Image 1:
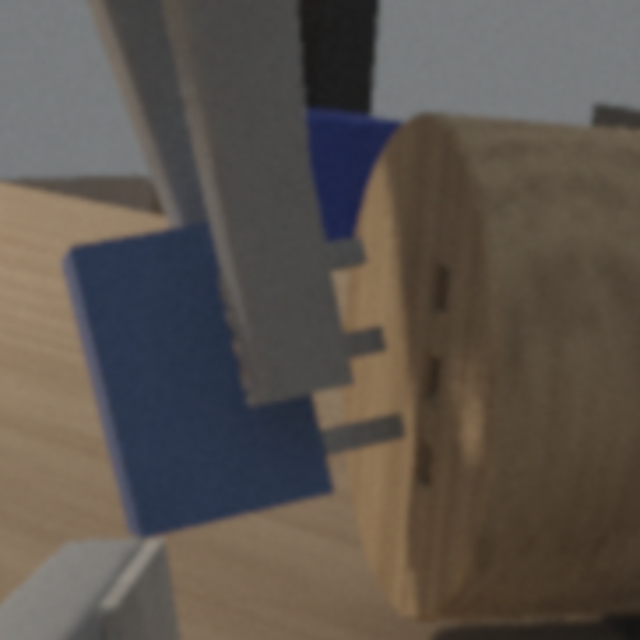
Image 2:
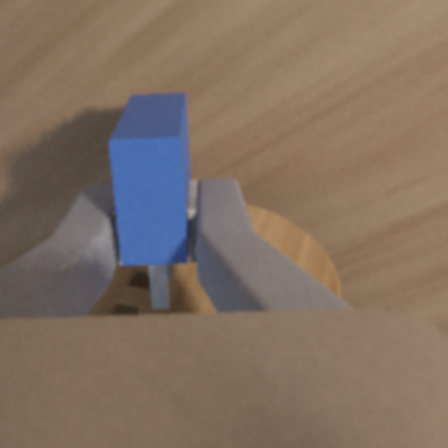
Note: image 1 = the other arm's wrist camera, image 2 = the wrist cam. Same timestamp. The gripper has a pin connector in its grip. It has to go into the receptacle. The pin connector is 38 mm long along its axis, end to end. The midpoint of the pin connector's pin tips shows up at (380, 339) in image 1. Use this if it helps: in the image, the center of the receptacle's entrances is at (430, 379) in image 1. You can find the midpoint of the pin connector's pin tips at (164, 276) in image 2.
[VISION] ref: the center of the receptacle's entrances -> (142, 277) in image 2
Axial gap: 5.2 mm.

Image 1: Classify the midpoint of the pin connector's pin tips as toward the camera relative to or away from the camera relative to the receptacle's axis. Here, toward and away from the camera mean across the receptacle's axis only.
Away
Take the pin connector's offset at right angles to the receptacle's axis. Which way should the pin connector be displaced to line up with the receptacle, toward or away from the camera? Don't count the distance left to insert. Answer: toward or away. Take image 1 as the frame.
toward
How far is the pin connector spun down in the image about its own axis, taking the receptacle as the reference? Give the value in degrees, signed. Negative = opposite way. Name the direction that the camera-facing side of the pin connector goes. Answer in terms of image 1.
-17.2
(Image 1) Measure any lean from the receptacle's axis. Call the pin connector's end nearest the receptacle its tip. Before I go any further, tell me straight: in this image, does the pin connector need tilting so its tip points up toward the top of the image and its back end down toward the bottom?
No
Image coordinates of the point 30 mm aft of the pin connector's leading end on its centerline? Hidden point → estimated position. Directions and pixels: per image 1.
(164, 384)
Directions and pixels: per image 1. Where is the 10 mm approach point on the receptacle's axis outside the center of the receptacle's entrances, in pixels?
(358, 377)
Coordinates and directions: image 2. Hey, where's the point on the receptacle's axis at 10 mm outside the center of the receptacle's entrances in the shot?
(138, 245)
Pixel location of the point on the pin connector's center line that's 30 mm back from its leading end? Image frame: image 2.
(155, 151)
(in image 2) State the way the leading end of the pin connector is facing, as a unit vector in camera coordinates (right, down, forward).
[0.06, 0.93, 0.36]
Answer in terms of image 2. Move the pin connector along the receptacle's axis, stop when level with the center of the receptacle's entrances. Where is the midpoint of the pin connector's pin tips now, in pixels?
(166, 293)
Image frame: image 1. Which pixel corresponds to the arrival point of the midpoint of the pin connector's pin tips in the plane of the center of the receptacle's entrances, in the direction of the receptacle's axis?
(417, 340)
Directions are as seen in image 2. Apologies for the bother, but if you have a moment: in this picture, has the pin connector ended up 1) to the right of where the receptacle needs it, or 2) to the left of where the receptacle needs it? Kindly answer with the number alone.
1
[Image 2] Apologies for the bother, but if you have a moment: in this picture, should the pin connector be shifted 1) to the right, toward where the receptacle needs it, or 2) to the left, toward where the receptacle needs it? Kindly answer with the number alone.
2
